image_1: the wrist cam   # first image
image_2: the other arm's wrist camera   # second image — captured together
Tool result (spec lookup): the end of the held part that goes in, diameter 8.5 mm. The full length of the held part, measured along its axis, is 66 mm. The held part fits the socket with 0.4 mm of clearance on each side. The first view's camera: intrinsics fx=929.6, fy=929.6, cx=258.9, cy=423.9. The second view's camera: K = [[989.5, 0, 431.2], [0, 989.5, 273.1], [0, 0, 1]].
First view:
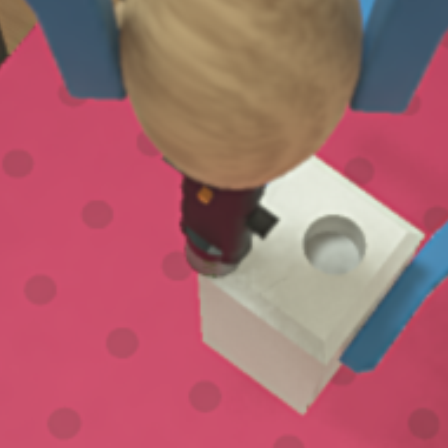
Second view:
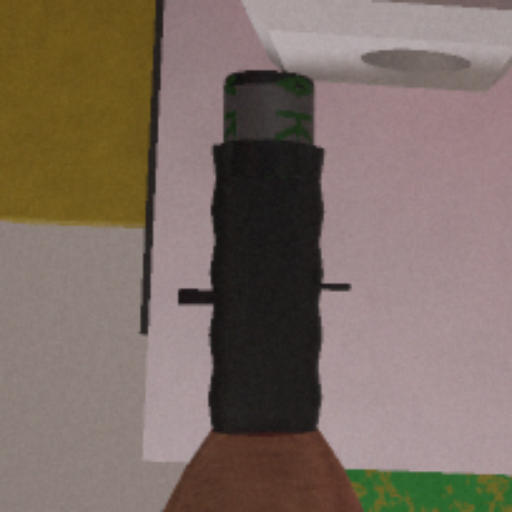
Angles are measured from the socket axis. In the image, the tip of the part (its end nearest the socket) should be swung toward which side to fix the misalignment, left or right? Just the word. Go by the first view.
right

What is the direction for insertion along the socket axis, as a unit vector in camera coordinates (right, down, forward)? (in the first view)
[-0.04, 0.18, 0.98]

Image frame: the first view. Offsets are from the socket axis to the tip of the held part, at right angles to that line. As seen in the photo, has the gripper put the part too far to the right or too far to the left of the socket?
It has put it too far to the left.

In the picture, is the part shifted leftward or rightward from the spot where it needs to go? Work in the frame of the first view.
It's shifted leftward.

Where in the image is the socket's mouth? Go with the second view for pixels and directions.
(415, 61)

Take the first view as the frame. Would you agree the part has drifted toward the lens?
Yes

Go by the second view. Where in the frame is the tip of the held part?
(269, 79)

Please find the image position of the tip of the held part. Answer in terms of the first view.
(213, 250)

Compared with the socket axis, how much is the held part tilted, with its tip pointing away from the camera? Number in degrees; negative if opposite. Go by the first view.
-1.0

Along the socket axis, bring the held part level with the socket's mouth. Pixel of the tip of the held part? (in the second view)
(270, 76)

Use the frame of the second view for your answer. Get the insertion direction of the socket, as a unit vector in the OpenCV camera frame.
[0.05, -1.00, -0.01]

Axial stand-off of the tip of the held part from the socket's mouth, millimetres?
0 mm

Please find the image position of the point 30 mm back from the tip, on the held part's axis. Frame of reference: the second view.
(265, 398)

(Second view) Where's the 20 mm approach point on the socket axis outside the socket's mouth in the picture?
(403, 299)

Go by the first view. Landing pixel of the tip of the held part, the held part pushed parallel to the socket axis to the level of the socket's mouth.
(213, 251)

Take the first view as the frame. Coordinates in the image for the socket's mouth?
(334, 244)

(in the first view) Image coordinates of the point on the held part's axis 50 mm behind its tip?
(241, 48)
